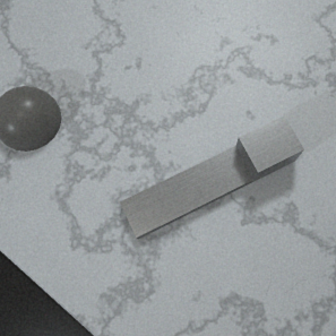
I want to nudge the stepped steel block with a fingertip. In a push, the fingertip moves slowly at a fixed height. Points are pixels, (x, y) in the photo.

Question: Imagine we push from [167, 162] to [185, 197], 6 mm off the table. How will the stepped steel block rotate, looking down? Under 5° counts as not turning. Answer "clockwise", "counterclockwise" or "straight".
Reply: counterclockwise

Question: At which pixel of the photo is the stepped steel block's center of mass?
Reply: [230, 169]

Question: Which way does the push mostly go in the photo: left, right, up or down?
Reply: down
